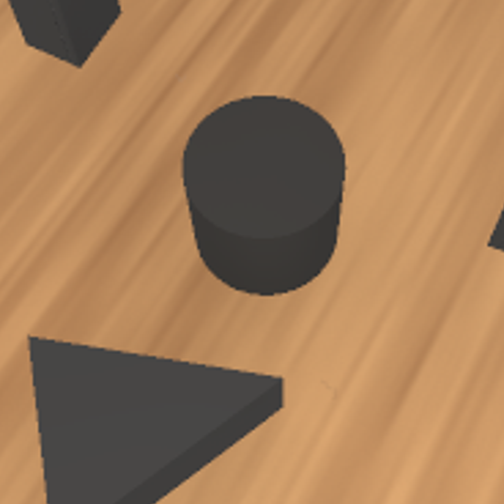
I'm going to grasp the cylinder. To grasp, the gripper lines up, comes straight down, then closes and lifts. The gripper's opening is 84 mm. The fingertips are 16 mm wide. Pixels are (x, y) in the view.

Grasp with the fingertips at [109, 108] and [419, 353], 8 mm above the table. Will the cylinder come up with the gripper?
Yes
